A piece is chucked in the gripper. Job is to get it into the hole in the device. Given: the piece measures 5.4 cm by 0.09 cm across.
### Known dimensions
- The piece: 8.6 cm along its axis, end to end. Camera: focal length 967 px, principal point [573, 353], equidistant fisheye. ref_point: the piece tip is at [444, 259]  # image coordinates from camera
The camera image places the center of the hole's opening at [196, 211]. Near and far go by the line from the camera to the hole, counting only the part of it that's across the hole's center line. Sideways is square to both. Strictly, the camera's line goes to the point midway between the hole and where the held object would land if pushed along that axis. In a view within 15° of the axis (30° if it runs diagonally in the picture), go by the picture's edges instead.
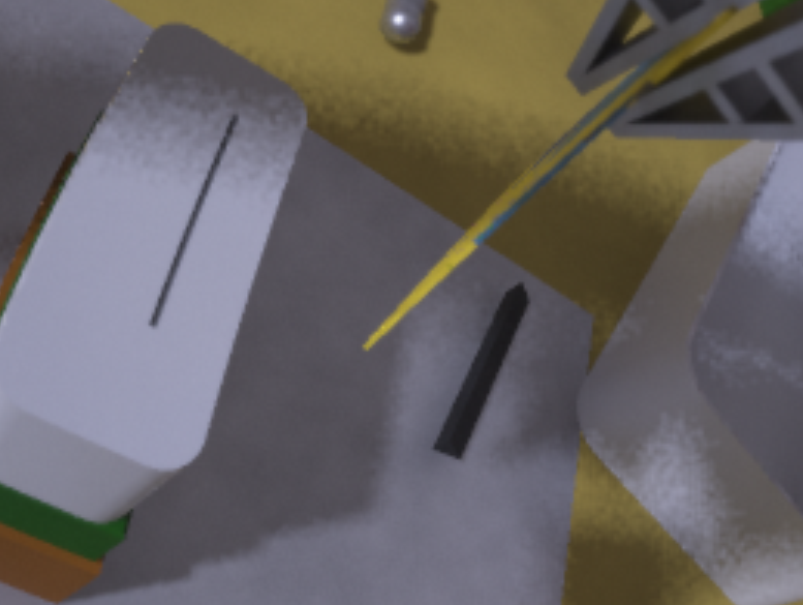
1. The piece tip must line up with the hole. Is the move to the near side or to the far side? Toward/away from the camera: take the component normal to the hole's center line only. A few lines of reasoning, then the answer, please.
Tip at [444, 259], hole at [196, 211]
Gap along the axis ≈ 30.2 mm
Pushed straight in, it lands at [357, 325]
Its miss has a component of 41.1 px to the far side
Scale that way ≈ 3.91 px/mm
Offset = 41.1 / 3.91 = 10.5 mm
=> near side
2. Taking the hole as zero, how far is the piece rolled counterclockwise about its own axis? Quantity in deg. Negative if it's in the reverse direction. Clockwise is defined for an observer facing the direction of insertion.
-24
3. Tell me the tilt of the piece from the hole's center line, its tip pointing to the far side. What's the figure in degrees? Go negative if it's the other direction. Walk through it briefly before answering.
Tip at [444, 259]
50 mm back along its center line: [615, 100]
If it were straight, that would be at [643, 116]
The difference has a component of 9.5 px to the near side
At about 3.3 px/mm, that's 9.5 / 3.3 = 2.9 mm
Its upper end leans asin(2.9 / 50) = 3° that way, so its tip points to the far side
=> +3
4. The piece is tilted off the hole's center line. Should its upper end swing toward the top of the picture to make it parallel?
no
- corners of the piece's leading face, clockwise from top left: [506, 189], [509, 192], [370, 346], [366, 342]
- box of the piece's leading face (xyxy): [366, 189, 509, 346]
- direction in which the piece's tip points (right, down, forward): [-0.59, 0.41, 0.70]
